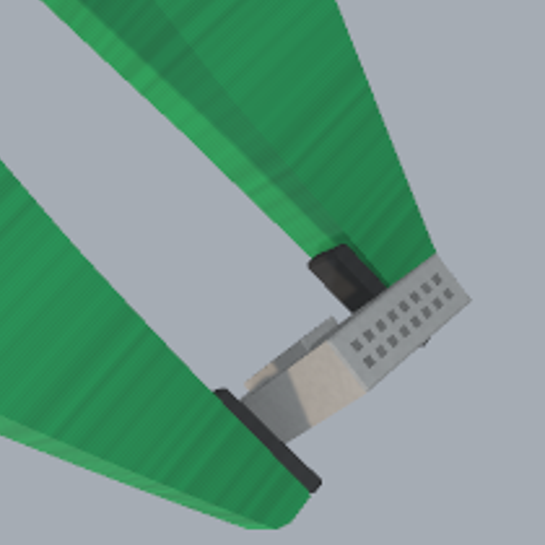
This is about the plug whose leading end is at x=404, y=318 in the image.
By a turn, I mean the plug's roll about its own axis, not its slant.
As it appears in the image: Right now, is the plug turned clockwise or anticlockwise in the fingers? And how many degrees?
11.9° clockwise
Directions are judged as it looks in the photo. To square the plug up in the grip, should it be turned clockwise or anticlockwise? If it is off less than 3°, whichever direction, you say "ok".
Anticlockwise
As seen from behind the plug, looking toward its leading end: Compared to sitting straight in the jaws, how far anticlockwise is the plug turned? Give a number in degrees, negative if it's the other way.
+11.9
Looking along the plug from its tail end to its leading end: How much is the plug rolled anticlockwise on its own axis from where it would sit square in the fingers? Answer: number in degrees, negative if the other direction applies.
+11.9
